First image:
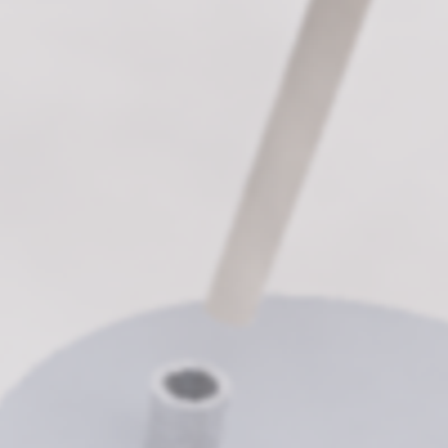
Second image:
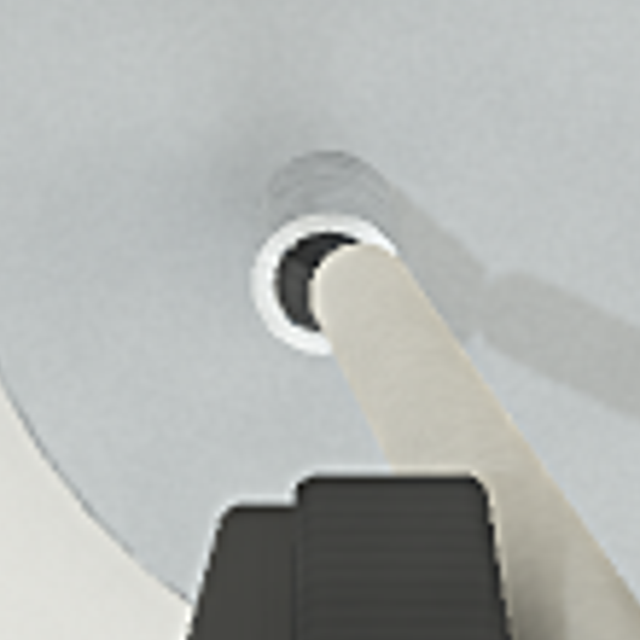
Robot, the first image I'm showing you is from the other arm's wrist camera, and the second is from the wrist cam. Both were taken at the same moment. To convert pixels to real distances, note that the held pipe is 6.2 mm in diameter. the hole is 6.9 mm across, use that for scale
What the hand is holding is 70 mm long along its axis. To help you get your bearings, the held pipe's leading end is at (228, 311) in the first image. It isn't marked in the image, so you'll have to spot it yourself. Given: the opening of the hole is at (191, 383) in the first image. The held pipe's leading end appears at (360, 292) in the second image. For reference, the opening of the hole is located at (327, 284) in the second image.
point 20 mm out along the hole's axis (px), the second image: (331, 411)
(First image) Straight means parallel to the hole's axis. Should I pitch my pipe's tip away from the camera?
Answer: Yes.
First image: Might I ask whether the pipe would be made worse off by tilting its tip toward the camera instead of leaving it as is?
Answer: Yes
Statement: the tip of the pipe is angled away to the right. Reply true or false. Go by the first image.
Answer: false
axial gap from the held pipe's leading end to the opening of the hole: 9.6 mm
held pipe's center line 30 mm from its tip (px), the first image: (315, 68)
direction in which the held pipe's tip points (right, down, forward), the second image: [-0.05, -0.28, 0.96]
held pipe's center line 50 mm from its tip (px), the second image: (531, 581)
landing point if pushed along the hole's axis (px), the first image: (217, 376)
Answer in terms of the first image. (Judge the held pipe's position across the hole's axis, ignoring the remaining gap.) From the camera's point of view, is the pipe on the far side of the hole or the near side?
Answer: The far side
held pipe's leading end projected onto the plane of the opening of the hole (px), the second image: (357, 237)
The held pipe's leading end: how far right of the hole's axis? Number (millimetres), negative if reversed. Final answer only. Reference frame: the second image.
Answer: 2.0
